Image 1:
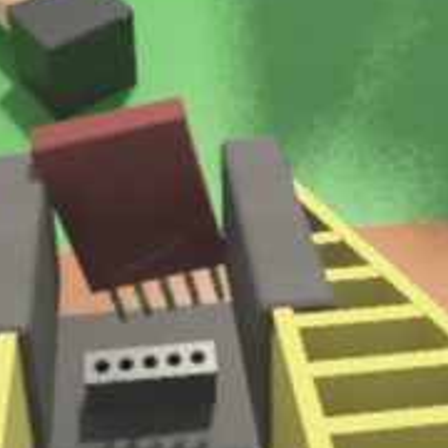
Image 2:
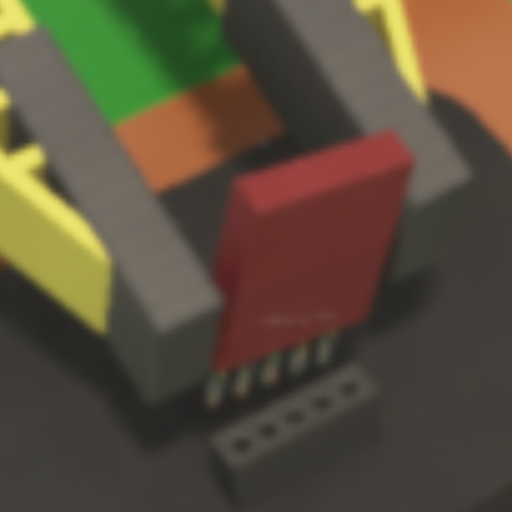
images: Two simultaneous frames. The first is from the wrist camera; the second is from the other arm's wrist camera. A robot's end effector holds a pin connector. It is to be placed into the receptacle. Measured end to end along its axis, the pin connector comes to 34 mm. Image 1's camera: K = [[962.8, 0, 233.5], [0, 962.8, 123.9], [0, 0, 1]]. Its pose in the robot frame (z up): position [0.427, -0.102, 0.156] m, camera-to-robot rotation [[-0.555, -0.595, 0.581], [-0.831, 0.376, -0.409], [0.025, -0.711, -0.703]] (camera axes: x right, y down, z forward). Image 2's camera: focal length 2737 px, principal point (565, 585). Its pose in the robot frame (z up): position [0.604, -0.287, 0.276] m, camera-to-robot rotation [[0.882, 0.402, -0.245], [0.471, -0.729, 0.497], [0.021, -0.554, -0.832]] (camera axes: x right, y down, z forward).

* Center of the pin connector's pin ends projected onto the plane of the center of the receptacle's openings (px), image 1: (174, 350)
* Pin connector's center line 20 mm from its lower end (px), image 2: (301, 260)
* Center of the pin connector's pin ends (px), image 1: (172, 307)
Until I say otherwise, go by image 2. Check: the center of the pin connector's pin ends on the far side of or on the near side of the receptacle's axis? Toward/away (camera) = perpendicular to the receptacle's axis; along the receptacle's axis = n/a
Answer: Near side
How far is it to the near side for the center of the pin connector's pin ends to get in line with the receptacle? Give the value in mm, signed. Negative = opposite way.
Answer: -3.1
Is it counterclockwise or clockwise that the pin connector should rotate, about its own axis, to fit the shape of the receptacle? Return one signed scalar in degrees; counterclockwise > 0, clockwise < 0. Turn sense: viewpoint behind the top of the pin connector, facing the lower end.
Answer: 0
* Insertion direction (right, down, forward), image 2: [-0.02, 0.55, 0.83]
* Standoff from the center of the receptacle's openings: 10.8 mm
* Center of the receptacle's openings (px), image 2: (294, 414)
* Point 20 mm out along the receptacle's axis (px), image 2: (283, 300)
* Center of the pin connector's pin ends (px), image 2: (267, 379)
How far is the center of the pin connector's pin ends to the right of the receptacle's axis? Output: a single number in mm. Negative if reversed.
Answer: -2.5
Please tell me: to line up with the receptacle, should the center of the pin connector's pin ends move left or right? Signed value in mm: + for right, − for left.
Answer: 2.5
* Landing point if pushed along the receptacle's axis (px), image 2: (274, 438)
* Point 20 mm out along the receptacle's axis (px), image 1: (144, 280)
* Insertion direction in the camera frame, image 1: [-0.02, 0.71, 0.70]
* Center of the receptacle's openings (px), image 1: (150, 361)
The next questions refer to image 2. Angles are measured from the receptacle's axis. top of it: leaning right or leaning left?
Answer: right
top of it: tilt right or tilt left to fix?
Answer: left
